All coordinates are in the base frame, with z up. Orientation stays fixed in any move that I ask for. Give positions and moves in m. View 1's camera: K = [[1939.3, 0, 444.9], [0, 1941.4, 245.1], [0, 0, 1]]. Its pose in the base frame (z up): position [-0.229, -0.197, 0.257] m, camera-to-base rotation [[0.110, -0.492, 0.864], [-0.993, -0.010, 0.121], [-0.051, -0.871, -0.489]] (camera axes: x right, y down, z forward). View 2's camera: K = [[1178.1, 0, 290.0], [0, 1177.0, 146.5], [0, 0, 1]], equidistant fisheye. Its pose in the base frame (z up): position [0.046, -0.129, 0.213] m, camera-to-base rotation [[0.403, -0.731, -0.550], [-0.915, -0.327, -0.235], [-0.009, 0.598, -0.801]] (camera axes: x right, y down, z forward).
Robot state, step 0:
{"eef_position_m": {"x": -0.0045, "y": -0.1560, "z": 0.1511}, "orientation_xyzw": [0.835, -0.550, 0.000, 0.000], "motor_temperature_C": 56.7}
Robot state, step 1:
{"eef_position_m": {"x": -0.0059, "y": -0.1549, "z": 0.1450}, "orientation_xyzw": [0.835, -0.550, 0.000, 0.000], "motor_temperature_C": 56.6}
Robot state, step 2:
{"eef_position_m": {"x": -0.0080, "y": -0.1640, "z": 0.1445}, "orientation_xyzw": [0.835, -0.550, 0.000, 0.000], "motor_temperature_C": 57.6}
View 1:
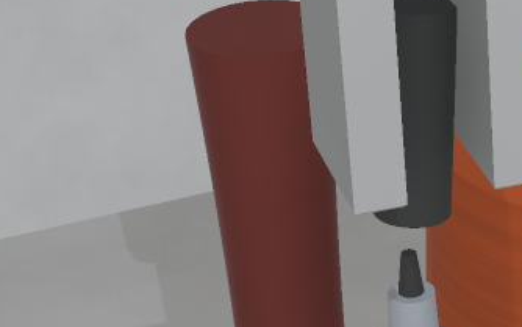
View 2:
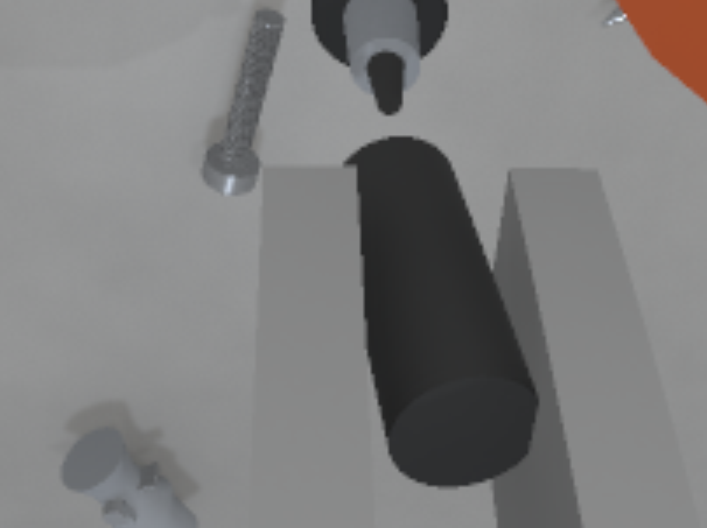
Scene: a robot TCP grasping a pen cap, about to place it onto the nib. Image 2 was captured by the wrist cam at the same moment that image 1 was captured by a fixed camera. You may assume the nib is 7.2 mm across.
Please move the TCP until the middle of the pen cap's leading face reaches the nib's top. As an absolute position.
{"x": -0.0052, "y": -0.1627, "z": 0.1370}
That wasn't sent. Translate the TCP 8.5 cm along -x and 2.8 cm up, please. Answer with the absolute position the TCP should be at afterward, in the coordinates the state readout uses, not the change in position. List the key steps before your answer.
Now at {"x": -0.0080, "y": -0.1640, "z": 0.1445}
Move by {"x": -0.0850, "y": 0.0000, "z": 0.0280}
x: -0.0080 - 0.0850 = -0.0930
y: -0.1640 + 0.0000 = -0.1640
z: 0.1445 + 0.0280 = 0.1725
Answer: {"x": -0.0930, "y": -0.1640, "z": 0.1725}
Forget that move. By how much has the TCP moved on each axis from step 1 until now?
{"x": -0.0021, "y": -0.0091, "z": -0.0005}
